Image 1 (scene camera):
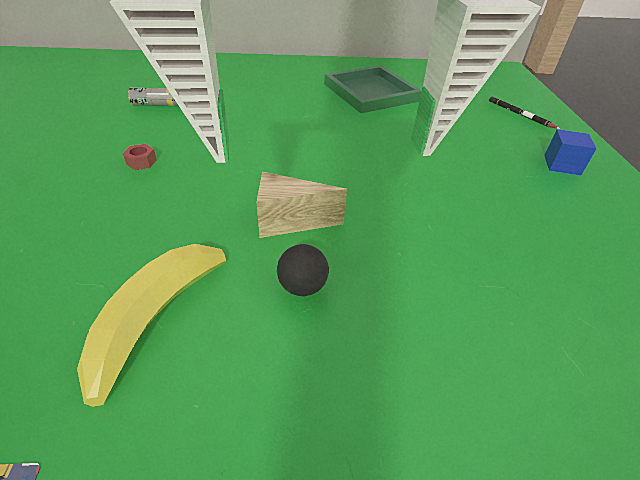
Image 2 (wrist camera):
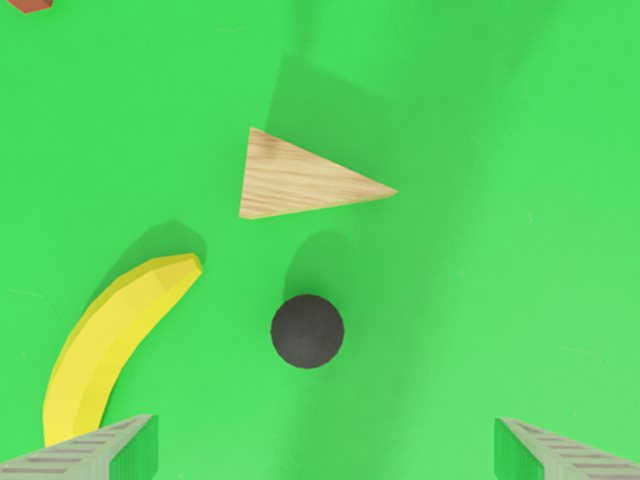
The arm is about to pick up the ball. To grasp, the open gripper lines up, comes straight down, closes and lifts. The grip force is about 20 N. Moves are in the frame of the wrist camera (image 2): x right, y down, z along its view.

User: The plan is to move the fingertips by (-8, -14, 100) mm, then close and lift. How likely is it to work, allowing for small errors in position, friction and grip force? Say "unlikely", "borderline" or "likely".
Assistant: likely
